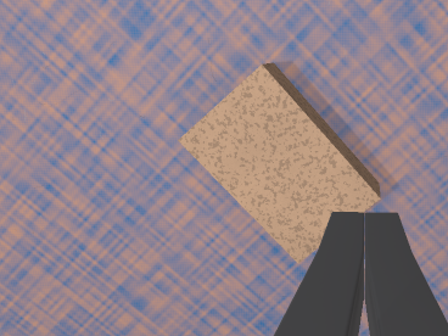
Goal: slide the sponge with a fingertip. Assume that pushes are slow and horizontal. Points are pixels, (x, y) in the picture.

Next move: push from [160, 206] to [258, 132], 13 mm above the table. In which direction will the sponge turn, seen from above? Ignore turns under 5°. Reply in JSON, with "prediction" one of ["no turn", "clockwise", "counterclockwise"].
{"prediction": "clockwise"}
